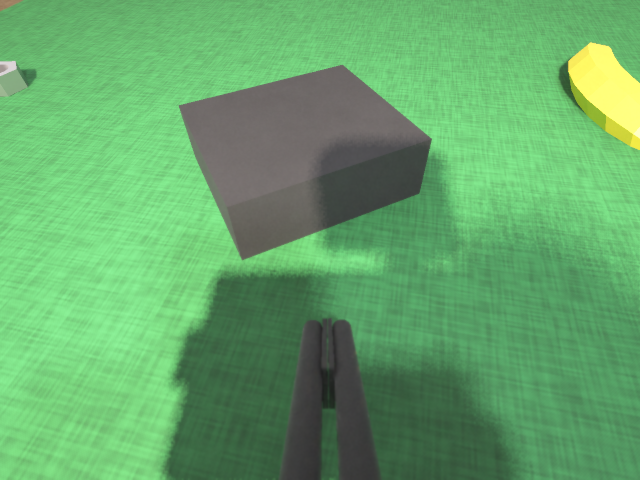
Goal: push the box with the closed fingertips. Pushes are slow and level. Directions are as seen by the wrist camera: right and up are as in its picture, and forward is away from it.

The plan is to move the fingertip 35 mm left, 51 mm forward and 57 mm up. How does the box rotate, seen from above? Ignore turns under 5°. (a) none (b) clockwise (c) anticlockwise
b

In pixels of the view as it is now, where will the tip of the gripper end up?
[251, 186]

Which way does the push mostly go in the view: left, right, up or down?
up

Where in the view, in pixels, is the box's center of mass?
[298, 149]

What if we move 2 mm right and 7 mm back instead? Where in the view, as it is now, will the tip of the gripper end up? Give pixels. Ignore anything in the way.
[334, 338]
